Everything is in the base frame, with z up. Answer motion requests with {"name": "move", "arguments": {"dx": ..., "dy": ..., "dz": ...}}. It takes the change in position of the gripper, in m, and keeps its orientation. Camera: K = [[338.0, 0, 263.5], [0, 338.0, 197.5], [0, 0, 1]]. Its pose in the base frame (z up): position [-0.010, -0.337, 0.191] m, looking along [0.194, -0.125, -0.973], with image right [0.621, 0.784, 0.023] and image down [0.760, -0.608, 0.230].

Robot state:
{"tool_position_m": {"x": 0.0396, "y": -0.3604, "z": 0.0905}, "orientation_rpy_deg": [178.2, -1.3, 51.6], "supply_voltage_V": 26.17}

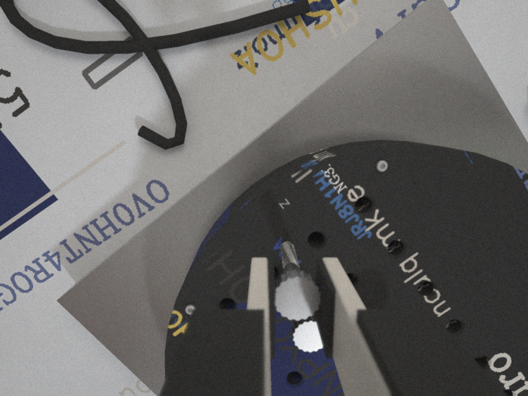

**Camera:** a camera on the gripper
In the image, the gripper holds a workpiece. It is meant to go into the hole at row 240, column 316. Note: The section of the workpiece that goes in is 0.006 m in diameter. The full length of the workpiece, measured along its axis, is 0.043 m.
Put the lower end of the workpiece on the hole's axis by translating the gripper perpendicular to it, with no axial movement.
{"name": "move", "arguments": {"dx": 0.0059, "dy": 0.0116, "dz": 0.0000}}
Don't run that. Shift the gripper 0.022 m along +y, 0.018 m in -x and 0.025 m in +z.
{"name": "move", "arguments": {"dx": -0.0180, "dy": 0.0220, "dz": 0.0250}}
